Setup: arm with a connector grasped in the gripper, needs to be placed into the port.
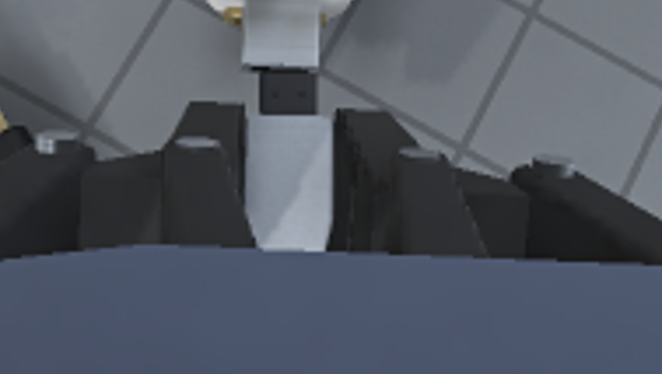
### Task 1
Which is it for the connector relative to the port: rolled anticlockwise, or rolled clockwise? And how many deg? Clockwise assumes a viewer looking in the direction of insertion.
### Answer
Unclear from this view: somewhere between 20.0° clockwise and 9.0° anticlockwise. A closer look or another angle would help.
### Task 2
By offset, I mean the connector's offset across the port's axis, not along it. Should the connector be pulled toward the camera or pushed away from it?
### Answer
pushed
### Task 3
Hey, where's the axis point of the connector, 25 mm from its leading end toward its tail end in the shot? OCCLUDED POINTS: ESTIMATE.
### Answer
(285,247)
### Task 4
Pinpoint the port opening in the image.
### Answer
(279,70)
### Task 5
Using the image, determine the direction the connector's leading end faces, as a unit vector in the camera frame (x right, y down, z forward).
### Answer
[0.01, -0.97, 0.26]
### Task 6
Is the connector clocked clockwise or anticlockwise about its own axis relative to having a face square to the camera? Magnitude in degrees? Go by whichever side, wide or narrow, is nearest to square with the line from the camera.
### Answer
Can't tell exactly from this view: probably between 14.0° clockwise and 15.0° anticlockwise. A closer look or another angle would help.
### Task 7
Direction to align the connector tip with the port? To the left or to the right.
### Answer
left
